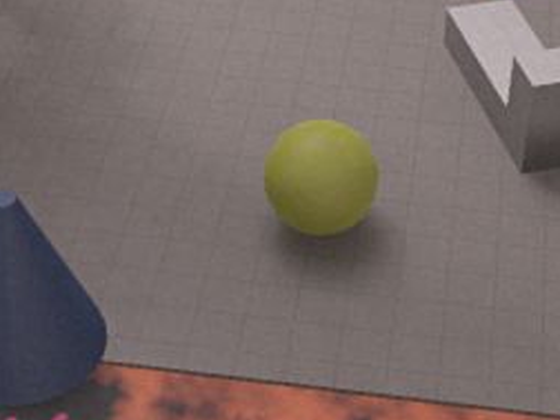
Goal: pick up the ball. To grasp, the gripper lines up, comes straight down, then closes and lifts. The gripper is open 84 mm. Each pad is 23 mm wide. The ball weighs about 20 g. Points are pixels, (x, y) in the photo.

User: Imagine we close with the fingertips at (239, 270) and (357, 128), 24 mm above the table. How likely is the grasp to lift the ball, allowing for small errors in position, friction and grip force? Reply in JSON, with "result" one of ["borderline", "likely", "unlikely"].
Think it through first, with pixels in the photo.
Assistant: Way in: clear.
The fingers overlap it by 16 mm from their tips.
Width at the pads: 38 mm
Once gripped, the pads press on it about 10° from head-on.
Weight: about 20 g
Center of mass: (320, 177), 1 mm horizontally from the middle of where it's gripped
The pads can hold that.
Answer: {"result": "likely"}
